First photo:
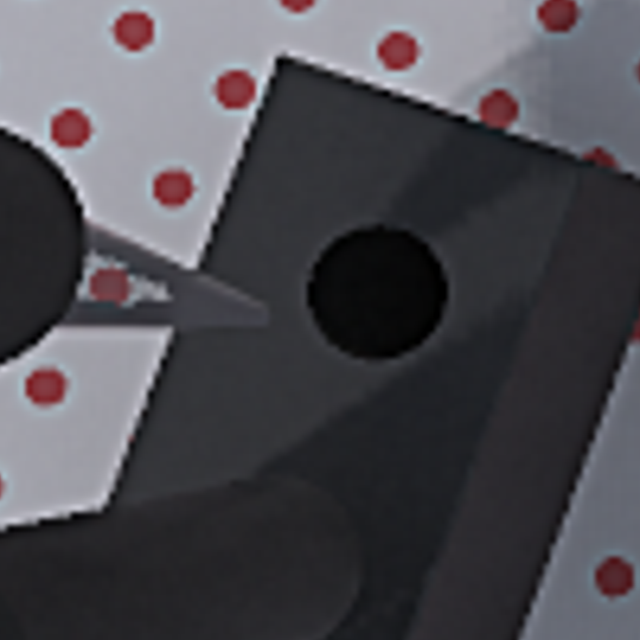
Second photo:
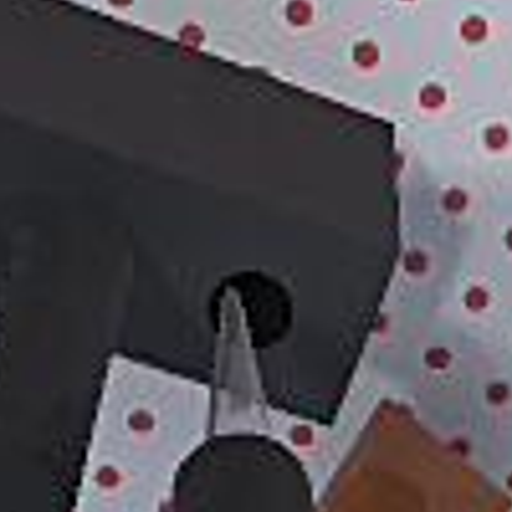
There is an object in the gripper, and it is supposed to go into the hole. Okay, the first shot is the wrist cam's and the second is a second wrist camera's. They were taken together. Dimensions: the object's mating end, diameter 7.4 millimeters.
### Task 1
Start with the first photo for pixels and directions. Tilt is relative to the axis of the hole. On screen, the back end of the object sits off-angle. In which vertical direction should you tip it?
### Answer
Down
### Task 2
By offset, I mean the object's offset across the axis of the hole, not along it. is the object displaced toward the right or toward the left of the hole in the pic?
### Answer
toward the left
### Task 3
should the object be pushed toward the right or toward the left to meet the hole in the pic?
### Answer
toward the right
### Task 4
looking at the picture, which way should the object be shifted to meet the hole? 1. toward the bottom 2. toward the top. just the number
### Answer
2
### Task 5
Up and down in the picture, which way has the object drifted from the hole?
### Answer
Down
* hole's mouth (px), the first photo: x=377, y=292
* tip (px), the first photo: x=258, y=315
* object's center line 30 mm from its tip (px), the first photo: x=81, y=276
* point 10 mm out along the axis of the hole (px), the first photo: x=336, y=291
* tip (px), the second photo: x=231, y=295
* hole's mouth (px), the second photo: x=250, y=311
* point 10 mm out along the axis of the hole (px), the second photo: x=246, y=348
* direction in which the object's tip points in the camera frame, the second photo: [-0.11, -0.53, 0.84]
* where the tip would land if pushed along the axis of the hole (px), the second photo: x=235, y=265
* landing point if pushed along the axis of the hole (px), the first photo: x=297, y=315
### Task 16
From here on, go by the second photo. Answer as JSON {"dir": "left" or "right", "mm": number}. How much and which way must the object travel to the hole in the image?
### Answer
{"dir": "right", "mm": 2}
